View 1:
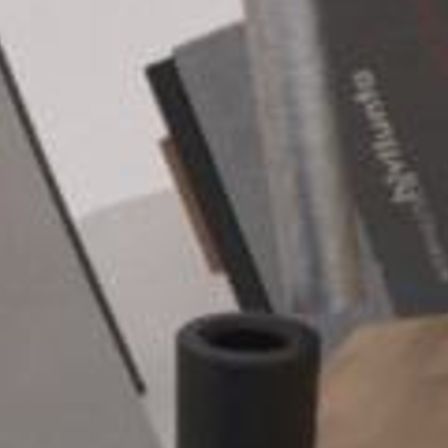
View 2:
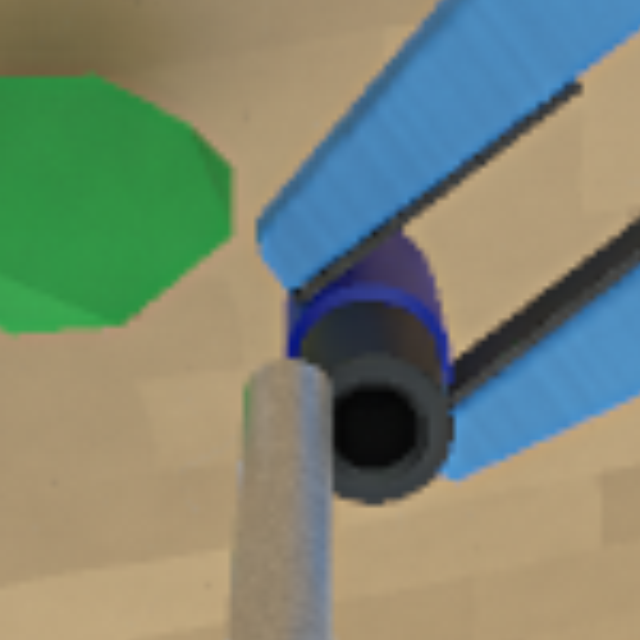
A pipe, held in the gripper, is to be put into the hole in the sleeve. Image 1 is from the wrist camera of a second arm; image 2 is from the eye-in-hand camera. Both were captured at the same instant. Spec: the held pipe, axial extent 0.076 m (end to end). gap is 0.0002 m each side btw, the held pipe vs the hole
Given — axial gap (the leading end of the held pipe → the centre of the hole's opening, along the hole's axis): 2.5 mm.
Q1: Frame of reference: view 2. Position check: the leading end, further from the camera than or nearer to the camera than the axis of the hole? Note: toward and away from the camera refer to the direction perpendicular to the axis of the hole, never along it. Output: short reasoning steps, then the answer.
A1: View 2: leading end at [288, 397], hole at [374, 432]
View 1: leading end at [327, 305], hole at [248, 334]
Let g be the gap along the axis, d the offset away from view 2's camera, and s the offset to the right in view 2
s ≈ -9.3 mm
In view 2 it looks -4.7 mm out along the axis: 0.36 g + 0.93 d + 0.06 s = -4.7
In view 1 it looks 3.9 mm out along the axis: 0.94 g + 0.2 d - 0.29 s = 3.9
Solving: g = 2.4 mm, d = -5.4 mm
=> Nearer
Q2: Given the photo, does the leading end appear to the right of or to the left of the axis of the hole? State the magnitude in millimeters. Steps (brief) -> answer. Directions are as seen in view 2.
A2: Leading end at [288, 397], hole at [374, 432]
Gap along the axis ≈ 2.5 mm
Pushed straight in, it lands at [288, 389]
Its miss has a component of 84.2 px to the left
Scale that way ≈ 9.1 px/mm
Offset = 84.2 / 9.1 = 9.3 mm
=> 9.3 mm left
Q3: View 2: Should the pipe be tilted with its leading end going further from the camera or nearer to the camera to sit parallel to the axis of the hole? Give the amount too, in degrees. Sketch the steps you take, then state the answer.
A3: If it were straight, the pipe would be seen about 20° from end-on
It's seen about 34° from end-on
Its rear end leans 34 - 20 = 14° further from the camera, so its leading end points nearer to the camera
=> 14° further
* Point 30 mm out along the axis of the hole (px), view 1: [256, 85]
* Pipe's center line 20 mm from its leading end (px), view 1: [303, 145]
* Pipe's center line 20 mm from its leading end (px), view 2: [284, 509]
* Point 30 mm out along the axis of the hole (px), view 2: [384, 547]
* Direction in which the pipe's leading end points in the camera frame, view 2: [0.00, -0.52, 0.86]
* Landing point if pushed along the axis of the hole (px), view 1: [326, 324]
